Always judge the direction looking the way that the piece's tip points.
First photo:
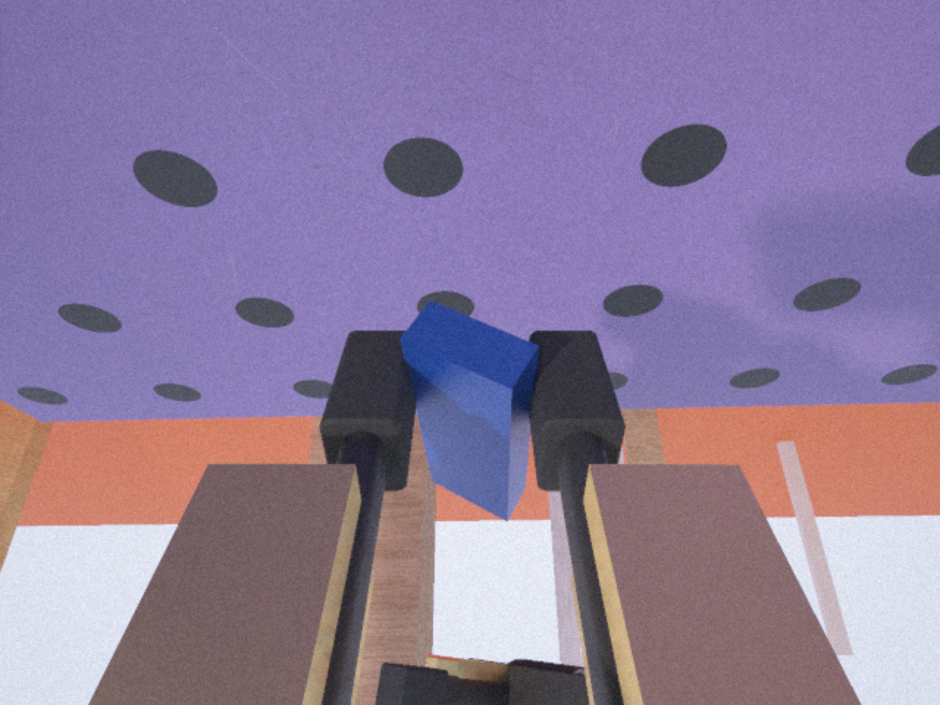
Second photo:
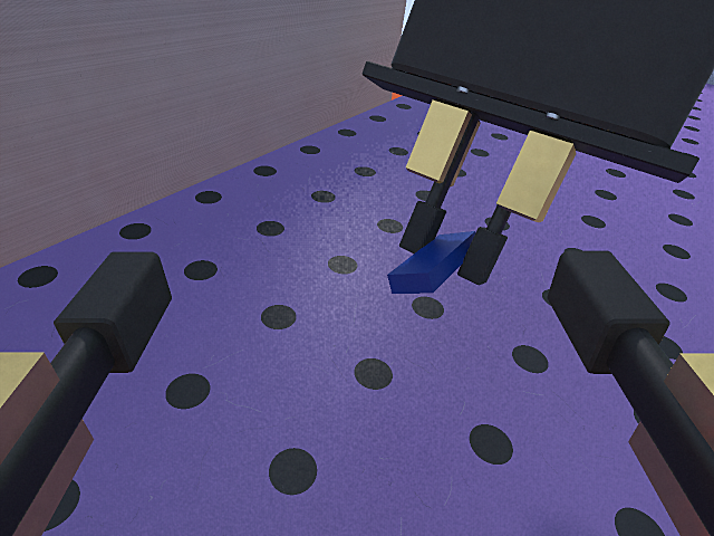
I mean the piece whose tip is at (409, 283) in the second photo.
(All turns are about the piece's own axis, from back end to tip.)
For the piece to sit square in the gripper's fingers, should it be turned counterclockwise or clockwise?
counterclockwise
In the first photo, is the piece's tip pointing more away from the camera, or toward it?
away
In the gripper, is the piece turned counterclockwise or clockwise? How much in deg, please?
clockwise, 29.7°
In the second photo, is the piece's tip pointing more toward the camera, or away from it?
toward
